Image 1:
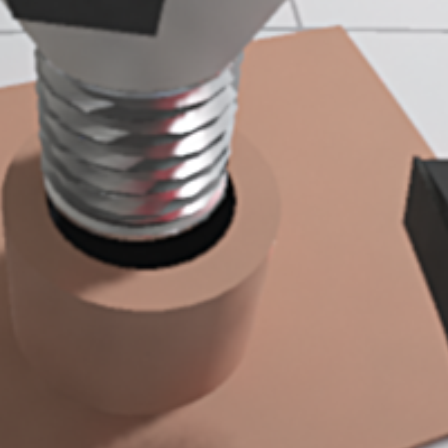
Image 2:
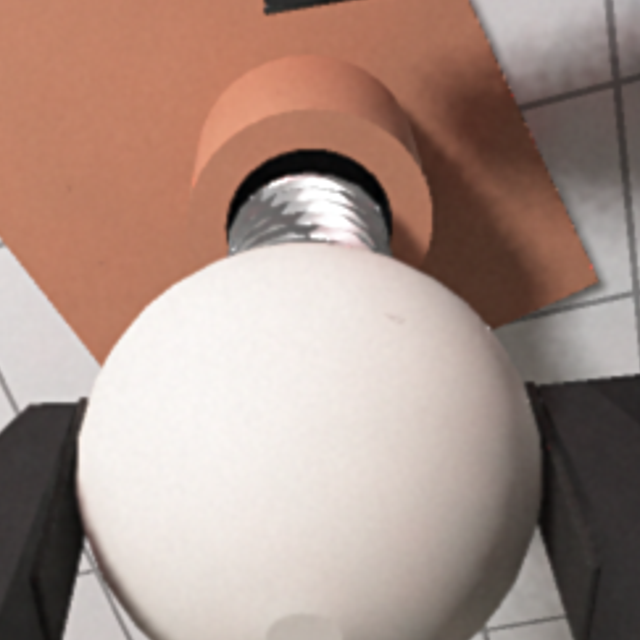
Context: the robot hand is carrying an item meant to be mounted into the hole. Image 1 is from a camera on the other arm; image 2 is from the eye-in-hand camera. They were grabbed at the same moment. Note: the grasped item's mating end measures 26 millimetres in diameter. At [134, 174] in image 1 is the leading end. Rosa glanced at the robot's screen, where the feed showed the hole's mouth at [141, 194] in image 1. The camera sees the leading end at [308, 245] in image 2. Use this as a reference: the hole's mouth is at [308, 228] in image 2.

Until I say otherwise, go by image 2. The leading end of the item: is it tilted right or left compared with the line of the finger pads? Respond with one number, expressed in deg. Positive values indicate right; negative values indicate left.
+2

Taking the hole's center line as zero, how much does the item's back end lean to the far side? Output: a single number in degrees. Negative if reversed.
+1

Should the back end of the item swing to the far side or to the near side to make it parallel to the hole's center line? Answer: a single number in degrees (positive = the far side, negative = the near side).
-1

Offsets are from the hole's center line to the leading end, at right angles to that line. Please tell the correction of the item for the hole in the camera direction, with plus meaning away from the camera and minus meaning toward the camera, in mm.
-1.2 mm

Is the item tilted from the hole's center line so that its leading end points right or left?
Right
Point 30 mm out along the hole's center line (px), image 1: [152, 25]
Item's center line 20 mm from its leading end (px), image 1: [137, 60]
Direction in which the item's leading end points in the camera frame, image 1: [0.02, 0.70, 0.72]
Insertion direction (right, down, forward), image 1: [0.01, 0.67, 0.74]
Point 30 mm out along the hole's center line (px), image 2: [314, 319]
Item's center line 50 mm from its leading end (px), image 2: [306, 431]
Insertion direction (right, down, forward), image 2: [0.04, -0.56, 0.83]
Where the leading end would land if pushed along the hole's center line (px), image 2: [308, 235]
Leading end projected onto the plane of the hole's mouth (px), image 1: [133, 192]

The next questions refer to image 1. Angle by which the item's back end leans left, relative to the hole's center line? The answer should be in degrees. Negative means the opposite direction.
+1
